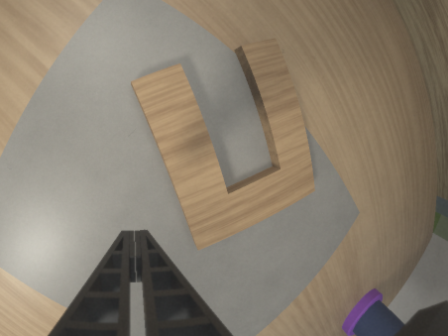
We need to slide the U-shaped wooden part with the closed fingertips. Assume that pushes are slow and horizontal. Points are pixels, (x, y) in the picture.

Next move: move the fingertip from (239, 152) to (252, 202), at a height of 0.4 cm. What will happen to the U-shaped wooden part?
It slides along with almost no turn.
